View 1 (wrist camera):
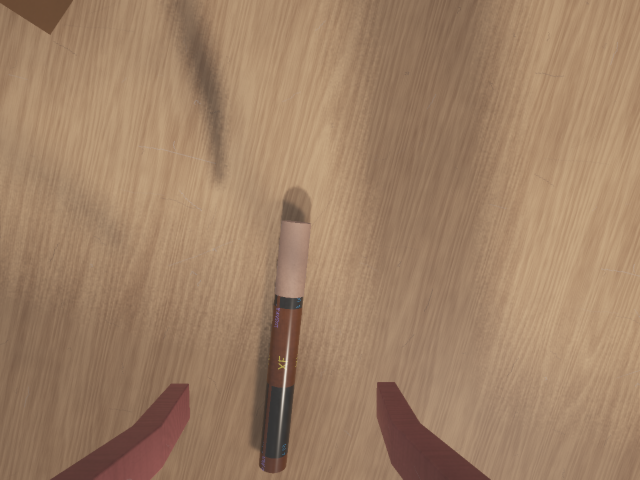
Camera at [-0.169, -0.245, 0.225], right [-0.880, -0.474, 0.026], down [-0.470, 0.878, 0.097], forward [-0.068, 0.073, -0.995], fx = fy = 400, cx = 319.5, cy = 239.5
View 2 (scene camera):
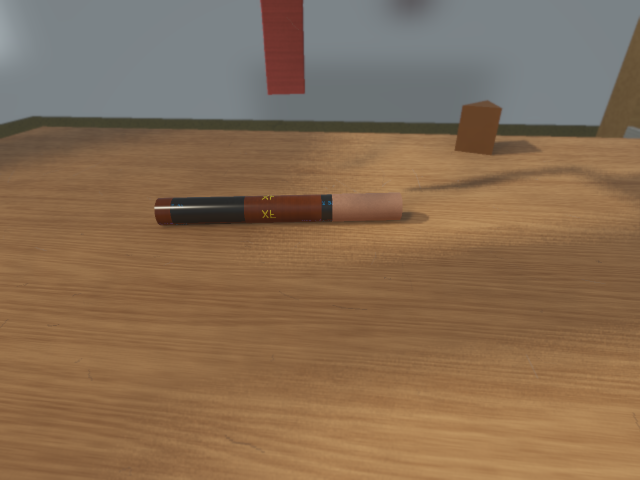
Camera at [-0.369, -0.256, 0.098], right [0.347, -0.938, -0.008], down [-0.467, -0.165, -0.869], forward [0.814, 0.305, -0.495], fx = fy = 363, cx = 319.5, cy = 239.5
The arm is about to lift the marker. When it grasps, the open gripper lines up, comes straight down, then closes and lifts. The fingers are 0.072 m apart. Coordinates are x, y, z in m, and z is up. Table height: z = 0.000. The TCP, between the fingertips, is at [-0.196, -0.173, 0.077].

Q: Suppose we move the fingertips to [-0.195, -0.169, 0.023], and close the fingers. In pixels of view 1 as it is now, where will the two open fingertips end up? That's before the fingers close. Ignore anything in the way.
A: [214, 354] and [353, 353]

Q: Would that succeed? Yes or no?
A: No
